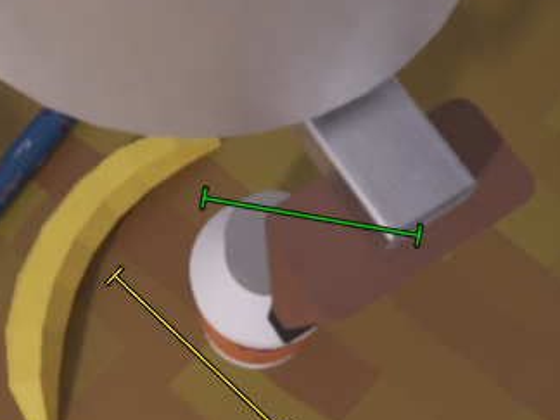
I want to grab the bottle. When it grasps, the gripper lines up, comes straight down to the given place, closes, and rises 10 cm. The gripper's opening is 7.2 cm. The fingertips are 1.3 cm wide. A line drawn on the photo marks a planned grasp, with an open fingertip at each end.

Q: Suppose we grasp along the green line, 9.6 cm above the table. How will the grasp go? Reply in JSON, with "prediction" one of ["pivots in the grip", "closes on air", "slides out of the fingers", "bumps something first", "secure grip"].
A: {"prediction": "slides out of the fingers"}
